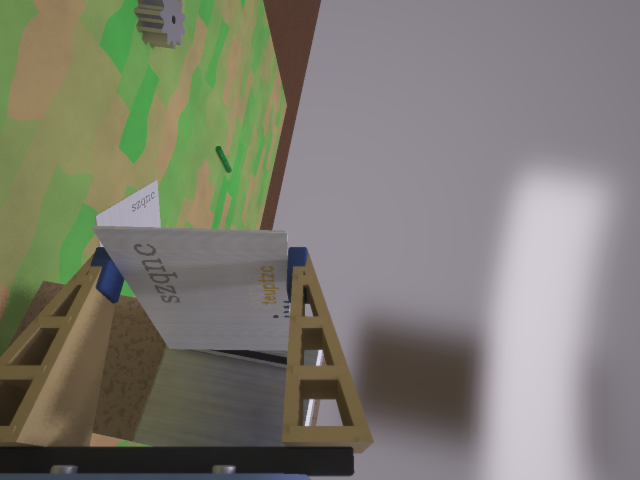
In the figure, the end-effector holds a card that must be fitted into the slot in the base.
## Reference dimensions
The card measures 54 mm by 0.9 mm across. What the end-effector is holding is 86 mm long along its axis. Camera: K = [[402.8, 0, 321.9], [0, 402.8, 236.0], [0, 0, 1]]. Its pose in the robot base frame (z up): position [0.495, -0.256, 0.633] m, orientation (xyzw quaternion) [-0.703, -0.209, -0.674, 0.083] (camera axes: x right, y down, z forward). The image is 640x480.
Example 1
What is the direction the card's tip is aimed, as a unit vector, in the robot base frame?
[0.97, -0.25, -0.01]
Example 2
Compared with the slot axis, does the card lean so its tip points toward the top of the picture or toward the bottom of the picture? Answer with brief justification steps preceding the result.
Tip at (230, 349)
50 mm back along its center line: (212, 293)
If it were straight, that would be at (201, 318)
The difference has a component of 26.5 px toward the top of the picture
At about 2.84 px/mm, that's 26.5 / 2.84 = 9.3 mm
Its rear end leans asin(9.3 / 50) = 11° that way, so its tip points toward the bottom of the picture
So: Down
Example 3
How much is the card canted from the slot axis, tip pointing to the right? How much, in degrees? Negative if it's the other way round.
-2
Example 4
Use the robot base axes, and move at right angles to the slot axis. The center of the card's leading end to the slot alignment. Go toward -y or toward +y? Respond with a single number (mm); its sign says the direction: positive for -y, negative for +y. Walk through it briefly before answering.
Move to the right ≈ 1.2 mm, along [0.01, 0.18, 0.98]
Move toward the bottom of the picture ≈ 0.0 mm, along [-0.05, -0.98, 0.18]
y: 1.2 × 0.18 + 0.0 × -0.98 = 0.2 mm
So: -0.2
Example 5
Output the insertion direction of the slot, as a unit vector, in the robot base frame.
[1.00, -0.06, 0.00]
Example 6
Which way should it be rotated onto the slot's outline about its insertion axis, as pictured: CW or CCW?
CW
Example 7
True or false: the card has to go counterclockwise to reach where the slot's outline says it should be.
False.
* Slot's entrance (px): (235, 351)
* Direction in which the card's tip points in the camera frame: [-0.05, 0.61, 0.79]
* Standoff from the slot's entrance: 4.8 mm
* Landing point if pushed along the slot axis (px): (232, 351)
